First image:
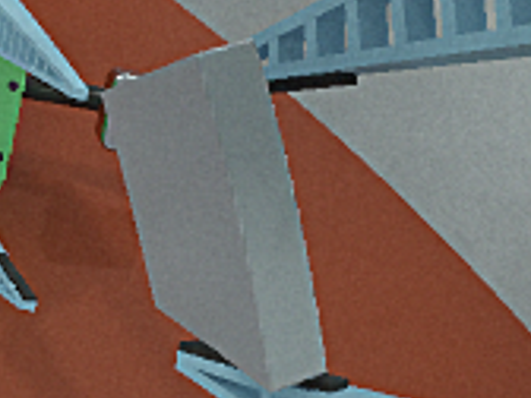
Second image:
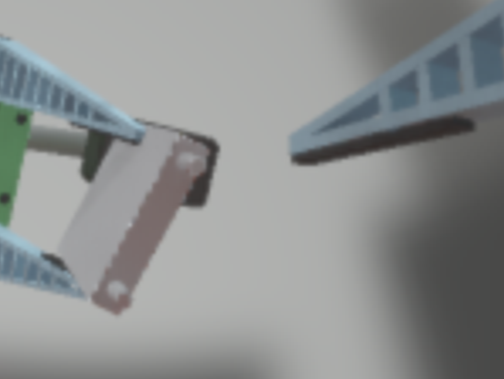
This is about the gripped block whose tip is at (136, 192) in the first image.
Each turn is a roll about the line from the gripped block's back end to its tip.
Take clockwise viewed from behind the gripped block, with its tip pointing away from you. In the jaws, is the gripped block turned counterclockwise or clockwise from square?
counterclockwise
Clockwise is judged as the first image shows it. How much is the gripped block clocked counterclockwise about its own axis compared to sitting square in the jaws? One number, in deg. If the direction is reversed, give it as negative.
16
